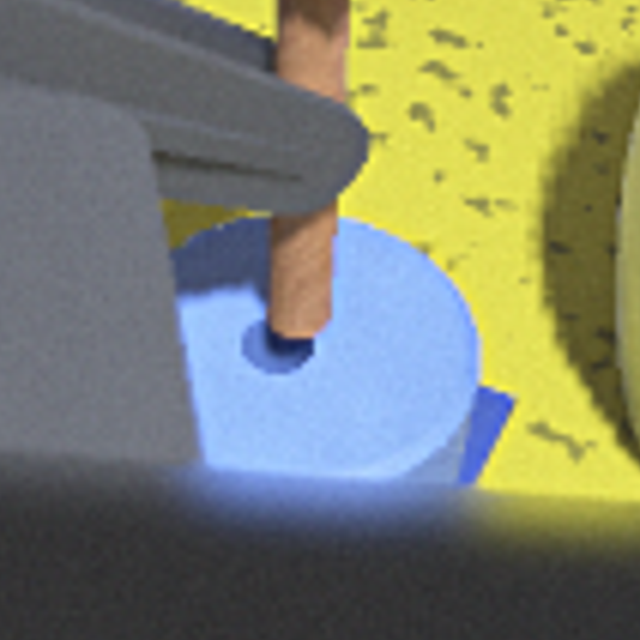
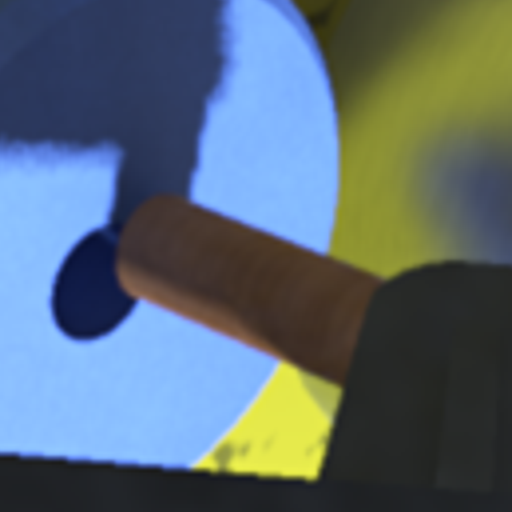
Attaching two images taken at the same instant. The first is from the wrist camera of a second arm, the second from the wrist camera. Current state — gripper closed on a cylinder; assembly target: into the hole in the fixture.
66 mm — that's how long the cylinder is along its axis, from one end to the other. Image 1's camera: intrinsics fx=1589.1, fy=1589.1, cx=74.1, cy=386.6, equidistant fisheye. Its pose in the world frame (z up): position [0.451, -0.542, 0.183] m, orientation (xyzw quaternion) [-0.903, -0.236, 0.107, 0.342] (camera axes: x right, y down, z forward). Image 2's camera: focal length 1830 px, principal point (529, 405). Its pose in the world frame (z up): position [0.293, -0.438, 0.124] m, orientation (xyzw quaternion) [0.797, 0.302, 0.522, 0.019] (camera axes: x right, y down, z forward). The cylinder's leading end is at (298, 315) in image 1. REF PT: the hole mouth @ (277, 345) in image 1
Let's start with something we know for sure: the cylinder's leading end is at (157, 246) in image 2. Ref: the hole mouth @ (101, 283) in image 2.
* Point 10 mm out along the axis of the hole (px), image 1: (279, 295)
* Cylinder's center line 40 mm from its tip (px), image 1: (310, 72)
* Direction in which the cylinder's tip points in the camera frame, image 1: [0.06, 0.67, 0.74]
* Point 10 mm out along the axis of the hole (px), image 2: (191, 334)
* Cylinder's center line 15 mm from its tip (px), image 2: (302, 307)
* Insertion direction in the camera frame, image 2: [-0.78, -0.41, 0.47]
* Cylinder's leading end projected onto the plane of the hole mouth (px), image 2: (145, 240)
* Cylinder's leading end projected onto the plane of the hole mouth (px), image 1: (298, 322)
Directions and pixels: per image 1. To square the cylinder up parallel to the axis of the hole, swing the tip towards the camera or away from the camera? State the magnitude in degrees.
Away, 4°
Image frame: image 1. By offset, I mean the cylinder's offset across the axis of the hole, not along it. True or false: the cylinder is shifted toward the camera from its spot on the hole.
False
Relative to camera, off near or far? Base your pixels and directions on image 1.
Far
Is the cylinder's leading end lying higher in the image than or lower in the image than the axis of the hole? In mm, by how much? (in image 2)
Higher, 4.5 mm
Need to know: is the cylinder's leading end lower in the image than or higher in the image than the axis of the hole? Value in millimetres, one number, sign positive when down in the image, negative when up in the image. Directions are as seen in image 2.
-4.5
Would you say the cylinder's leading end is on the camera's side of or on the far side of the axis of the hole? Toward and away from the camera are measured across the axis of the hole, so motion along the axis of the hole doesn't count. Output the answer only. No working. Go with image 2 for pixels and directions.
Far side
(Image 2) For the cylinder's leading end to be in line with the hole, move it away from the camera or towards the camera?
Towards
